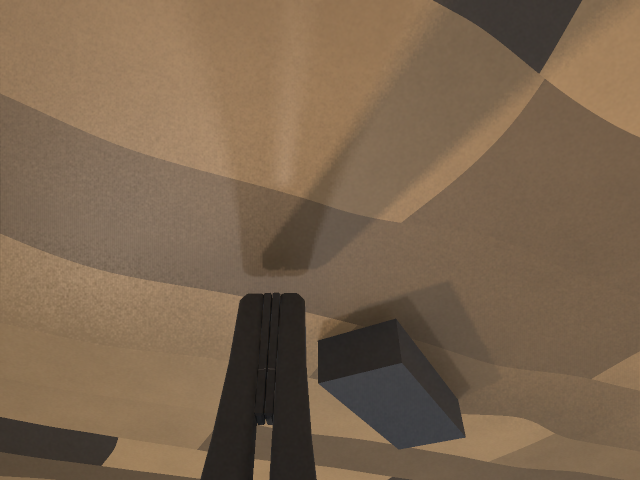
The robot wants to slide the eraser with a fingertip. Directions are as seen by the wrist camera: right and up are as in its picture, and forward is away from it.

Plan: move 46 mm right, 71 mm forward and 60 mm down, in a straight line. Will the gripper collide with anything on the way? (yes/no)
yes
